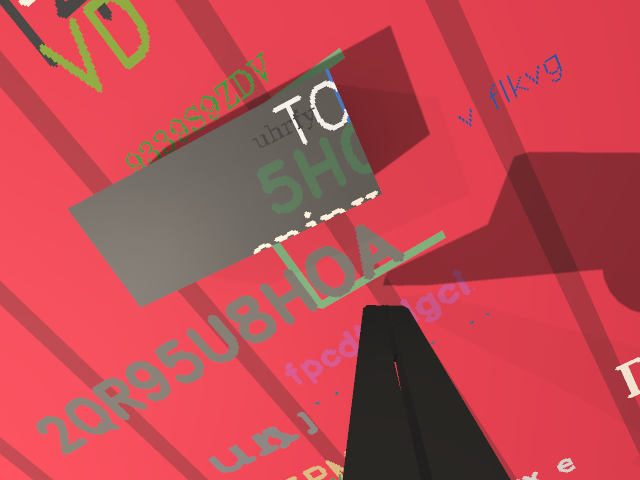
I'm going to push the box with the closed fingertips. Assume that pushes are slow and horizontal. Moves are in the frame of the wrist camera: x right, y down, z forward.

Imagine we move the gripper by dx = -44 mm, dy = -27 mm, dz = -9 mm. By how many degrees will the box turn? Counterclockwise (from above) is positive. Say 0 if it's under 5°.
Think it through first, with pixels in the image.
The push goes from [384, 309] to [234, 220].
In the image, it goes mostly left.
The center of mass is at [235, 192].
The push's line passes below the center of mass.
Pushing left, below the center of mass, turns it clockwise.
Answer: -20

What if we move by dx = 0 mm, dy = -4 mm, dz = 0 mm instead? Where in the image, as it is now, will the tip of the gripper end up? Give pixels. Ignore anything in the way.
[384, 297]

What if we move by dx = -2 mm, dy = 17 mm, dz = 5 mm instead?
[375, 359]

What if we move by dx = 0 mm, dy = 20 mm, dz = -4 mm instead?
[386, 377]
